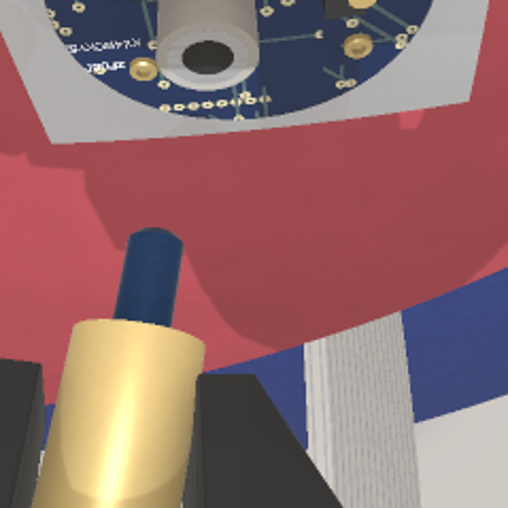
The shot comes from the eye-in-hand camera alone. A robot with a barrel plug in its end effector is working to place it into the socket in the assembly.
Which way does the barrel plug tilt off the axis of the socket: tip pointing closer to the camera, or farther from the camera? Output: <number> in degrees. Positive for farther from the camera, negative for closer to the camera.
-4

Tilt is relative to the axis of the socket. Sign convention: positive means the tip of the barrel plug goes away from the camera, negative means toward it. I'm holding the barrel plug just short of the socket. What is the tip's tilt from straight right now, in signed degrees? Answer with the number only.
-4
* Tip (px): (157, 235)
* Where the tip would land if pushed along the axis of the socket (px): (164, 54)
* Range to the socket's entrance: 9.0 cm
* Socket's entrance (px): (207, 57)
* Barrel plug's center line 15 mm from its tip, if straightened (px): (149, 378)
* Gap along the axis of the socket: 0.024 m
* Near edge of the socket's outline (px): (208, 40)

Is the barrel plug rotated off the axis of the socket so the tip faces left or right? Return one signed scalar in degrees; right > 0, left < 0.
6

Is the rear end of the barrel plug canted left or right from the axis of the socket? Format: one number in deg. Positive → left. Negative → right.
6
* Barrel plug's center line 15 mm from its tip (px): (131, 380)

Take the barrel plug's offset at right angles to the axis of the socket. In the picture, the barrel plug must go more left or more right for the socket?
More right

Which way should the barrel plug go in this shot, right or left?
It should go right.
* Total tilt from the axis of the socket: 8°
